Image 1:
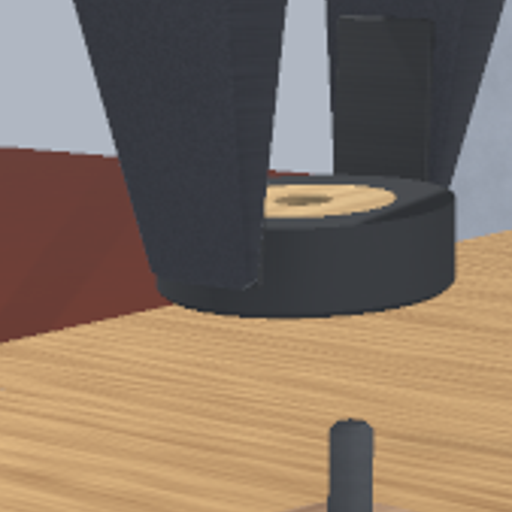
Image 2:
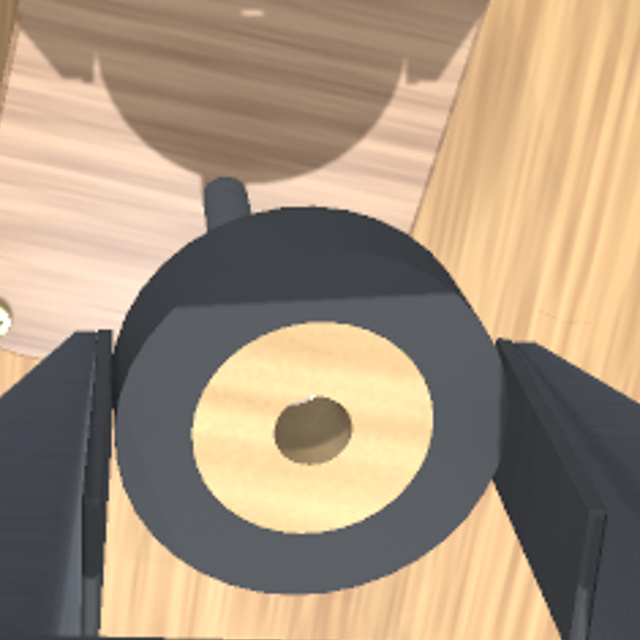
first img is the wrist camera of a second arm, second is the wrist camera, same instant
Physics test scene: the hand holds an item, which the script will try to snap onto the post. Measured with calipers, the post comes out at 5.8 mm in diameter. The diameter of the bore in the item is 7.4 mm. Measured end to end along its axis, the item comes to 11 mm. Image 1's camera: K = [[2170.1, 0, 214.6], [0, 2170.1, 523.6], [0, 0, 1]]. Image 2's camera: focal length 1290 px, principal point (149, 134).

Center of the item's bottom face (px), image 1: (305, 286)
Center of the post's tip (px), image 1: (351, 422)
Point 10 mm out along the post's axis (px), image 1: (351, 344)
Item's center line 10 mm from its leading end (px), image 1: (303, 206)
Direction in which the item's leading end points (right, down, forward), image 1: [0.04, 0.95, 0.32]
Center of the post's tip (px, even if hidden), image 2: (236, 262)
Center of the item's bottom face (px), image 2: (293, 372)
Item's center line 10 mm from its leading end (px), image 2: (311, 426)
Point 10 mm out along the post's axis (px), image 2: (244, 301)
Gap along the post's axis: 17.7 mm
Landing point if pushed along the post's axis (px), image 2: (275, 295)
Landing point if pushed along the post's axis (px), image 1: (305, 425)
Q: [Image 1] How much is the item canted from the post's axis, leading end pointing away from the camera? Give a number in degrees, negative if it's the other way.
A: 2
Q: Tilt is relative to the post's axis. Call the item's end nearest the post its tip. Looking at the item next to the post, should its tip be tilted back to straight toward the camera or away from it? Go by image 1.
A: Its tip should be tilted back toward the camera.
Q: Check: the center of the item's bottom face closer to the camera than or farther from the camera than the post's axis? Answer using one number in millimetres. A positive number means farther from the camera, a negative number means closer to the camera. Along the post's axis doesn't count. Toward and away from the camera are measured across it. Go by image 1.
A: -1.9
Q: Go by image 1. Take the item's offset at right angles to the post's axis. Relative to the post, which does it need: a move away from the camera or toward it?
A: away
